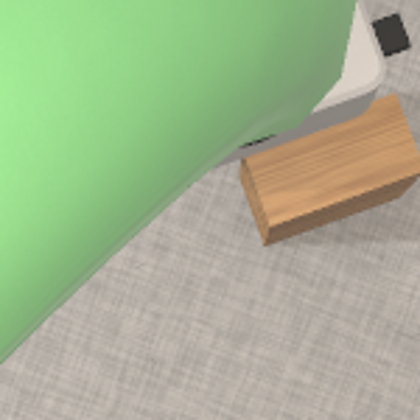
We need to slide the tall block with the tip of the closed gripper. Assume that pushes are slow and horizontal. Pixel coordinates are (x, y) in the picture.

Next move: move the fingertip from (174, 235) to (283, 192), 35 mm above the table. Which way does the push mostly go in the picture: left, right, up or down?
right

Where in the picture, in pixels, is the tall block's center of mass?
(325, 174)

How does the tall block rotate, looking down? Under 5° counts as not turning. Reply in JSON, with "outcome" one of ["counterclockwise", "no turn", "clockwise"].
{"outcome": "no turn"}
